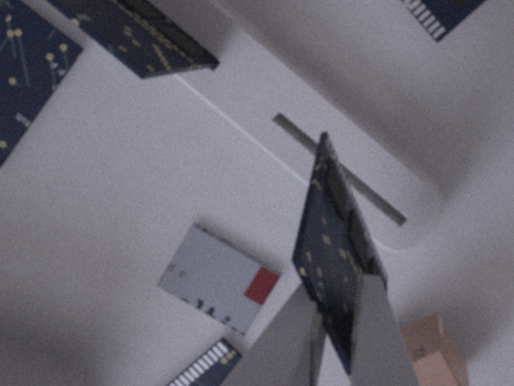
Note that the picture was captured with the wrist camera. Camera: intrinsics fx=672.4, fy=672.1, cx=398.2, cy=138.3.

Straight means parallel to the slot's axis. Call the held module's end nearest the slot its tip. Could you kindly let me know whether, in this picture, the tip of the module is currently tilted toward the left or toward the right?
The tip is tilted toward the left.

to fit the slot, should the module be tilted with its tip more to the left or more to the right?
right

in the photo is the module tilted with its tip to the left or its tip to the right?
left

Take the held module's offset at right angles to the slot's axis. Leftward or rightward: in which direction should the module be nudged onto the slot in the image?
Leftward

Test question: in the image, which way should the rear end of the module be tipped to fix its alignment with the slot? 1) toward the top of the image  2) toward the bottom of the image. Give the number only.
1

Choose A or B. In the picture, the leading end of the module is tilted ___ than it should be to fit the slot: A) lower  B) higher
B

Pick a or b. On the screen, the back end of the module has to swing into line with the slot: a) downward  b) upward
b

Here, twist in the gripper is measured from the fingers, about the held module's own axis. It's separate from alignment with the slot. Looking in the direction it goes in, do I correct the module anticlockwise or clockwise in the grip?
clockwise

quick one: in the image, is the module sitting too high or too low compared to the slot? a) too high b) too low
b

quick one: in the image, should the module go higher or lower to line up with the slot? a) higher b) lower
a

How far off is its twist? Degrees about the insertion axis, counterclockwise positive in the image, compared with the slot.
-31

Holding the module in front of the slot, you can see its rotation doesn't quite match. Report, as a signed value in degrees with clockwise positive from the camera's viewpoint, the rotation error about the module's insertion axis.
+31 degrees
